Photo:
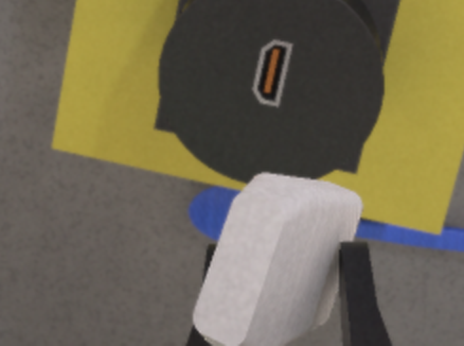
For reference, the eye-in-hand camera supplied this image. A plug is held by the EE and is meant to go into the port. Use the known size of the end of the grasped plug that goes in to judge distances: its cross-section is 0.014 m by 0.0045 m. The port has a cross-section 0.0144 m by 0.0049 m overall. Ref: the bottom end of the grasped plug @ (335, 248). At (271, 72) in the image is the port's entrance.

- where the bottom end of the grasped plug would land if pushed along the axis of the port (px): (338, 66)
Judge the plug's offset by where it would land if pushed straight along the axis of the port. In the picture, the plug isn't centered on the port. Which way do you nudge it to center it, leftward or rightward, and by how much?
Leftward, 15.7 mm
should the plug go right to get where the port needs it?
no
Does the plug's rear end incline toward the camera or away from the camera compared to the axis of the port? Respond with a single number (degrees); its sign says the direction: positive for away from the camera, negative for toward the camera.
-31
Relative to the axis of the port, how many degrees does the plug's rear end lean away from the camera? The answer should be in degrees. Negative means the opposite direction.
-31
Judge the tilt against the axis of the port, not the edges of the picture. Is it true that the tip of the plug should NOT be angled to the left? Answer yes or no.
no
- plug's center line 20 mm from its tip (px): (300, 255)
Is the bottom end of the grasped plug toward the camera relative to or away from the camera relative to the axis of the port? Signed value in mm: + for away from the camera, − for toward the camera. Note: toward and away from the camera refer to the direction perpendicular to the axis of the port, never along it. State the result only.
-3.5
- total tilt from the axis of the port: 35°
